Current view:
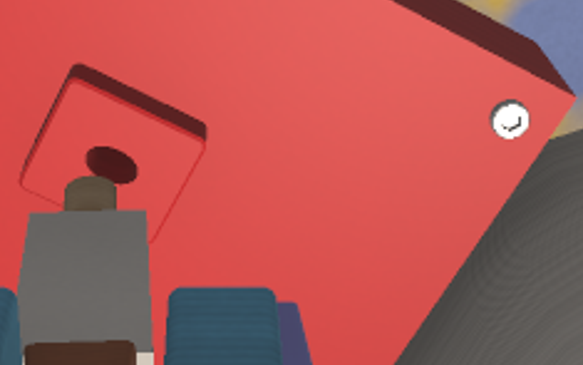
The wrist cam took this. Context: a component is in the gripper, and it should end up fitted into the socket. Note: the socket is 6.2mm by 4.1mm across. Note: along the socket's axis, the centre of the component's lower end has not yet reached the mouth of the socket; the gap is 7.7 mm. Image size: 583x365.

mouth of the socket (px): [111, 165]
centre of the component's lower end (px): [90, 189]
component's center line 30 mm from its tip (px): [83, 332]
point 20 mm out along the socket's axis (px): [95, 249]
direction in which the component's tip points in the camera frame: [-0.07, -0.41, 0.91]
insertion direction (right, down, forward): [0.00, -0.44, 0.90]
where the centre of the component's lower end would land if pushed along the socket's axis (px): [97, 159]
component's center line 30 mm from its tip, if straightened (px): [57, 342]

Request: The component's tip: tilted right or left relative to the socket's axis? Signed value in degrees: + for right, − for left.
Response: -4

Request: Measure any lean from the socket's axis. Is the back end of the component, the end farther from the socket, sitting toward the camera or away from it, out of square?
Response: Toward the camera

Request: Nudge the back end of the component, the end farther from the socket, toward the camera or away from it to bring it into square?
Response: Away from it

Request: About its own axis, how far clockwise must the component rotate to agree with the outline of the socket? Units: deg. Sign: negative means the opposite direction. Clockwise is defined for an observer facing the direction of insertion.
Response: 27

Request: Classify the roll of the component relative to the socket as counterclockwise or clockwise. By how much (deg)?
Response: counterclockwise, 27°
